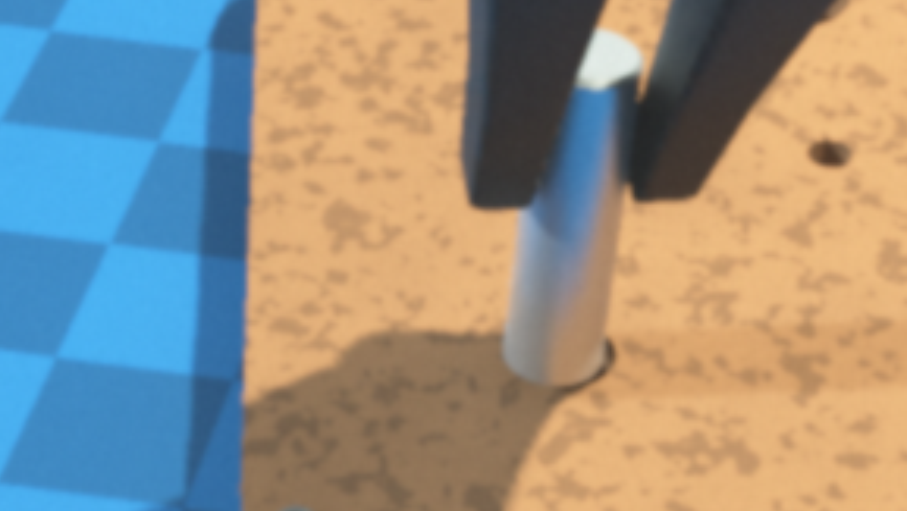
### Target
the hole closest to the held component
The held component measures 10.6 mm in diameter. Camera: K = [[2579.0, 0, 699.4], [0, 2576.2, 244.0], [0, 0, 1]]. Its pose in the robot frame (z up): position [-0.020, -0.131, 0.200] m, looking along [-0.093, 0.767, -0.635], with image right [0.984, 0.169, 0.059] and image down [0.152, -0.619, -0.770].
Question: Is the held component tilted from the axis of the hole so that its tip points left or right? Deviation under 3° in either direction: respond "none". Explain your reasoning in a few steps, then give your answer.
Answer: Tip at [552, 358]
30 mm back along its center line: [581, 127]
If it were straight, that would be at [558, 134]
The difference has a component of 22.3 px right
At about 10.05 px/mm, that's 22.3 / 10.05 = 2.2 mm
Its tail end leans asin(2.2 / 30) = 4° that way, so its tip points left
=> Left
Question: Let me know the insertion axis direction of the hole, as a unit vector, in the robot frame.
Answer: [0.00, 0.00, -1.00]
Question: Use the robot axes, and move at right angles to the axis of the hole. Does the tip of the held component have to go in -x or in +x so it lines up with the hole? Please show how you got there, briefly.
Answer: Move right ≈ 1.4 mm, along [0.98, 0.19, 0.00]
Move away from the camera ≈ 2.4 mm, along [-0.19, 0.98, 0.00]
x: 1.4 × 0.98 + 2.4 × -0.19 = 0.9 mm
=> +x
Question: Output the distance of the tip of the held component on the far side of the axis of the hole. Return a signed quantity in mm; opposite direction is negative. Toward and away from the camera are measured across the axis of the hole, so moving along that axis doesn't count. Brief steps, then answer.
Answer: Tip at [552, 358], hole at [565, 353]
Gap along the axis ≈ 1.4 mm
Pushed straight in, it lands at [551, 368]
Its miss has a component of 15.1 px towards the camera
Scale that way ≈ 6.24 px/mm
Offset = 15.1 / 6.24 = 2.4 mm
=> -2.4
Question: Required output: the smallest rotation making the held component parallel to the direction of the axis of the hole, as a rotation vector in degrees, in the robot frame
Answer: [4, -4, 0]
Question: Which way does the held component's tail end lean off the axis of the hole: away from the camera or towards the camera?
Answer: Away
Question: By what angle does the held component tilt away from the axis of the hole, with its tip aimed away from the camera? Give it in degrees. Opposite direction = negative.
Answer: -3
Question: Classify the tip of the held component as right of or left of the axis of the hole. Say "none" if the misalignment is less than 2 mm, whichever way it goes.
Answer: none
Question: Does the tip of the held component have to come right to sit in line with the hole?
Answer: Yes
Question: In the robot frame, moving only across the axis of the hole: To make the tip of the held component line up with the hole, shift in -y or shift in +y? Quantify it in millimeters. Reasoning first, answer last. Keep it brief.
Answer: Move right ≈ 1.4 mm, along [0.98, 0.19, 0.00]
Move away from the camera ≈ 2.4 mm, along [-0.19, 0.98, 0.00]
y: 1.4 × 0.19 + 2.4 × 0.98 = 2.6 mm
=> 2.6 mm +y
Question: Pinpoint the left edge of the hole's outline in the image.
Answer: [514, 351]
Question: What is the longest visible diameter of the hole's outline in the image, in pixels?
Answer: 102
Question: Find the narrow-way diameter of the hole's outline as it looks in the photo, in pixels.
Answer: 68
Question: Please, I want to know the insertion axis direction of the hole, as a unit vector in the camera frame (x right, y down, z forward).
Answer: [-0.06, 0.77, 0.64]
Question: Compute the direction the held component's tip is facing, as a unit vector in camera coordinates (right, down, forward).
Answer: [-0.13, 0.80, 0.59]
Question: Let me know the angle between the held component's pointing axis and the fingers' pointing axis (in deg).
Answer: 22
